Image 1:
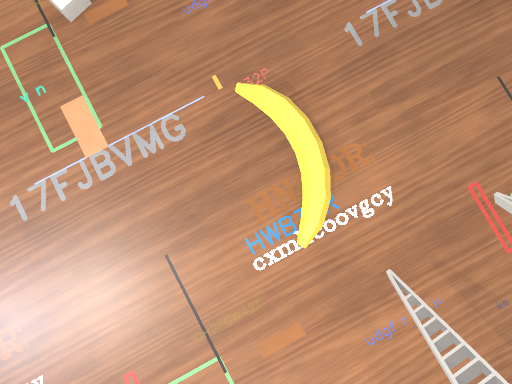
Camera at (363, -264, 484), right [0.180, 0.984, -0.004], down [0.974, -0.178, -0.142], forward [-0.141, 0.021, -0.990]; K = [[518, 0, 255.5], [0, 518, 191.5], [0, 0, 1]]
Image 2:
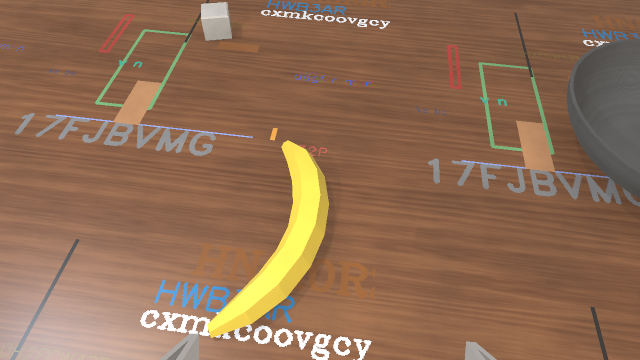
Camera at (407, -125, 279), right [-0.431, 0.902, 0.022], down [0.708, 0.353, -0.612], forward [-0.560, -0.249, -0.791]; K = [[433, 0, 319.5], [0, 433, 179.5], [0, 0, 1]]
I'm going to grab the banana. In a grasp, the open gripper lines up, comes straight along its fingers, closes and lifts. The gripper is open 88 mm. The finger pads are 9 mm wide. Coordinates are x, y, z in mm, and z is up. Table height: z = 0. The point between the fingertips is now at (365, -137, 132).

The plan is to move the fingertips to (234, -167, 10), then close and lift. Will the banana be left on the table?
Yes

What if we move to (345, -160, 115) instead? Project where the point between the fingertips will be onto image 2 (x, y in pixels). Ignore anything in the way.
(298, 291)
